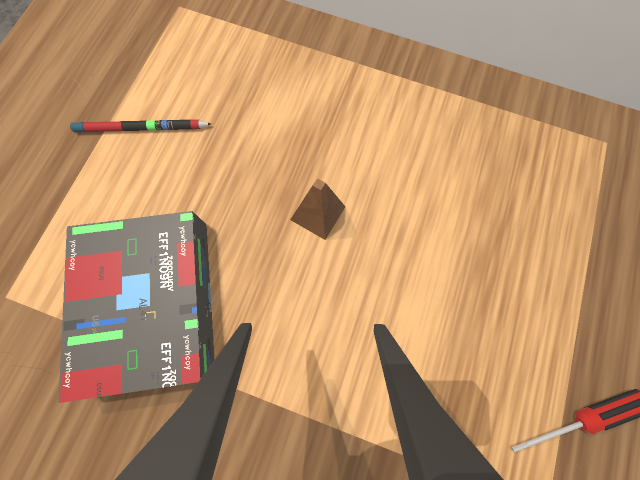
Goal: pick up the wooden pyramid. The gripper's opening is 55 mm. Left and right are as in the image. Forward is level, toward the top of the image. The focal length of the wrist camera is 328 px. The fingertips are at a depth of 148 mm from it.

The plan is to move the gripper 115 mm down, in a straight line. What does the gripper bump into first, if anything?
The table

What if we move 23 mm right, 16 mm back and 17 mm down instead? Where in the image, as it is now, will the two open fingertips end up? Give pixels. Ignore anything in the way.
(303, 359) and (415, 360)

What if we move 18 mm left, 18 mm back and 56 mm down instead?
(237, 356) and (329, 357)

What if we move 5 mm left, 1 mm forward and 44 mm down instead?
(257, 323) and (351, 324)

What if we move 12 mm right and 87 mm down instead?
(291, 325) and (368, 325)
